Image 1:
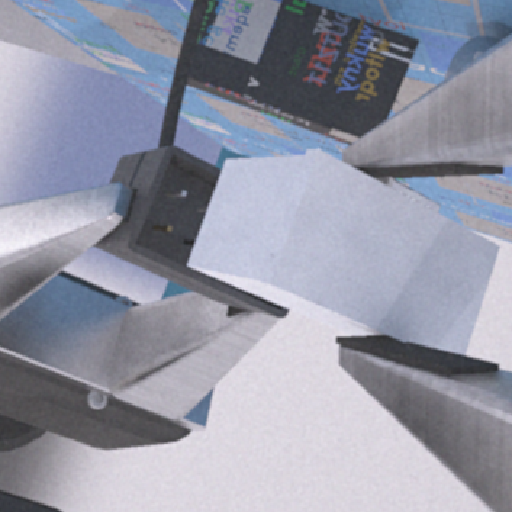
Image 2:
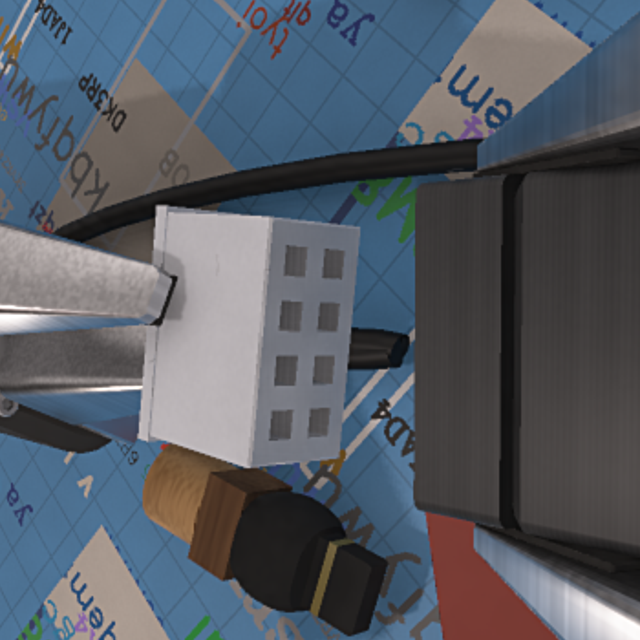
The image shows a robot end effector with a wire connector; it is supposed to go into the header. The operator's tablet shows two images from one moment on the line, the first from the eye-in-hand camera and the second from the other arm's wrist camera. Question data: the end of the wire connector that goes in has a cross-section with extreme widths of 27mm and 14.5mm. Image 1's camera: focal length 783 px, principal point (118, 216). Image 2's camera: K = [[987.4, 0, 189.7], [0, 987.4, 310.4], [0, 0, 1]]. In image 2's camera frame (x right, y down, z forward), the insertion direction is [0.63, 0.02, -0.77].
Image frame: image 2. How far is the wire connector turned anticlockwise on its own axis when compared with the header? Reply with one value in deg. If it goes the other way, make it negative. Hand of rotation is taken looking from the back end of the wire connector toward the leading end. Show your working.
Across its leading end, its midline runs from (296, 463) to (318, 222)
Matched to the header, that would run from (299, 463) to (315, 221)
So it's rolled about 2° anticlockwise
Answer: 2
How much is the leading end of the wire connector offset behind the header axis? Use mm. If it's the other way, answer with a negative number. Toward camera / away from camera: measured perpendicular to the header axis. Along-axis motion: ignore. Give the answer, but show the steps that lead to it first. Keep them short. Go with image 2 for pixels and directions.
Image 2: leading end at (307, 343), header at (472, 344)
Image 1: leading end at (287, 249), header at (228, 234)
Let g be the gap along the axis, d the offset away from image 2's camera, and s the offset downward in image 2
s ≈ 0.9 mm
In image 2 it looks 17.5 mm out along the axis: 0.82 g - 0.57 d = 17.5
In image 1 it looks 1.5 mm across the axis (down is positive): -0.96 d - 0.28 s = 1.5
Solving: g = 20.1 mm, d = -1.8 mm
Answer: -1.8
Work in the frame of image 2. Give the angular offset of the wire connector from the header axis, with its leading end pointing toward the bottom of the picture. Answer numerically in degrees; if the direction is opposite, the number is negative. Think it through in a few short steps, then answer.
Leading end at (307, 343)
10 mm back along its center line: (247, 333)
If it were straight, that would be at (246, 340)
The difference has a component of 7.1 px toward the top of the picture
At about 8.42 px/mm, that's 7.1 / 8.42 = 0.8 mm
Its back end leans asin(0.8 / 10) = 5° that way, so its leading end points toward the bottom of the picture
Answer: 5
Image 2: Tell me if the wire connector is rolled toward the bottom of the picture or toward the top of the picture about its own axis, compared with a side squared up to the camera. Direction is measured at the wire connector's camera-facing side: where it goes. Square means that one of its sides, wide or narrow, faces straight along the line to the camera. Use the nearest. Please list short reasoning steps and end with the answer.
Across its leading end, its midline runs from (296, 463) to (318, 222)
Square to the camera, that would run from (286, 463) to (328, 224)
So it's rolled about 7° toward the bottom of the picture
Answer: down
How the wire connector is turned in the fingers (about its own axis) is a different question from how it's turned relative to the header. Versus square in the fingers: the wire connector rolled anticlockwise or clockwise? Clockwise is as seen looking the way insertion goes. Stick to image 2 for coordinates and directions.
clockwise
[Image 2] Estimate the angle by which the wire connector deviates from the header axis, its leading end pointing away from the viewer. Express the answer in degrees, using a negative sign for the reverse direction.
0
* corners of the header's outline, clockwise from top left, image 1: (172, 153), (314, 225), (281, 310), (135, 243)
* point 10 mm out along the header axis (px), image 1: (259, 236)
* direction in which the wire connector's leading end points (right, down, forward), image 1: [-0.39, -0.04, 0.92]
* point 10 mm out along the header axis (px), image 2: (390, 340)
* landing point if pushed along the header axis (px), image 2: (460, 353)
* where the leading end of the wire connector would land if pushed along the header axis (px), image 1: (220, 243)
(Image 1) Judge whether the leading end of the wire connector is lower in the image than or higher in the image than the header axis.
lower
